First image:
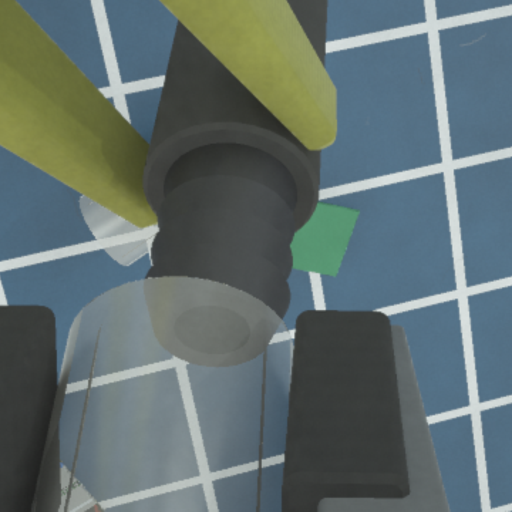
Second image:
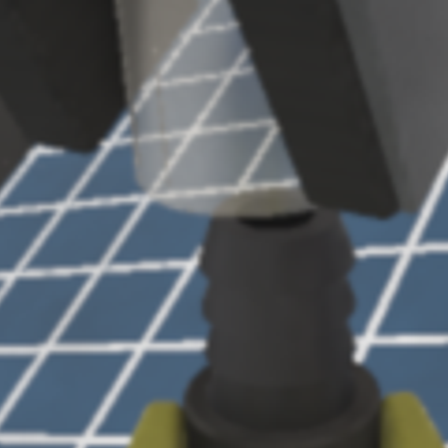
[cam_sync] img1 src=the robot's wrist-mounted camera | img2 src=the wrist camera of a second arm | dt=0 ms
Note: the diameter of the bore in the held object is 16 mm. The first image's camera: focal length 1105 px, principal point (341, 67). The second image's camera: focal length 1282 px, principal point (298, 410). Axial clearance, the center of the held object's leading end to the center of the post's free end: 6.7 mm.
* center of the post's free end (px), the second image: (275, 212)
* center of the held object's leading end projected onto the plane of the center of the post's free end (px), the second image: (258, 240)
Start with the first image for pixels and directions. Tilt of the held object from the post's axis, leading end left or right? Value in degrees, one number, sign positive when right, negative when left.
-2
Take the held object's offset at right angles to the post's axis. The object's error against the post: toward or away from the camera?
Toward
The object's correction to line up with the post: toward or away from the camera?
Away
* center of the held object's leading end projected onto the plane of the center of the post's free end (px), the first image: (190, 292)
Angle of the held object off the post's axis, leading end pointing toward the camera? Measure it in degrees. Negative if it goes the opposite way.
1
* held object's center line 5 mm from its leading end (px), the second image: (252, 116)
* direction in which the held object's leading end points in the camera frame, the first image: [-0.02, -0.63, 0.78]
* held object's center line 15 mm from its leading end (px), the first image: (164, 495)
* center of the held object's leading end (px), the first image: (182, 348)
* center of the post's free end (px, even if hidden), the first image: (212, 330)
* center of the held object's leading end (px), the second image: (255, 171)
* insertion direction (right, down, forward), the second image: [0.02, 0.84, 0.55]
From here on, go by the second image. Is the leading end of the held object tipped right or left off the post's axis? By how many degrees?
right, 1°
